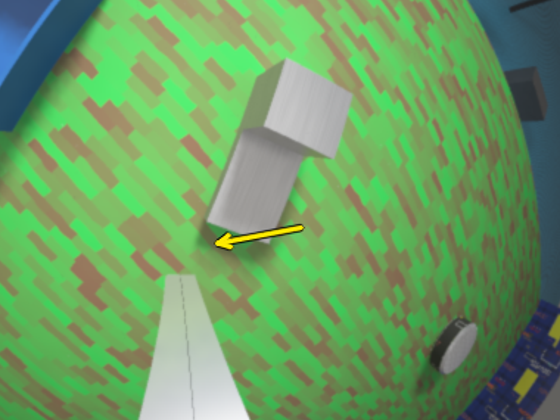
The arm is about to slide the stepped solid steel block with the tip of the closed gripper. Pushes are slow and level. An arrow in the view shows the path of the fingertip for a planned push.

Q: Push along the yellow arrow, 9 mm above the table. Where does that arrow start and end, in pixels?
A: From [301, 227] to [218, 243]

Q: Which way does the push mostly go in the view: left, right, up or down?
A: left

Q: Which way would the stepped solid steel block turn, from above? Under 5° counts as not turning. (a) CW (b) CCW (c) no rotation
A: a
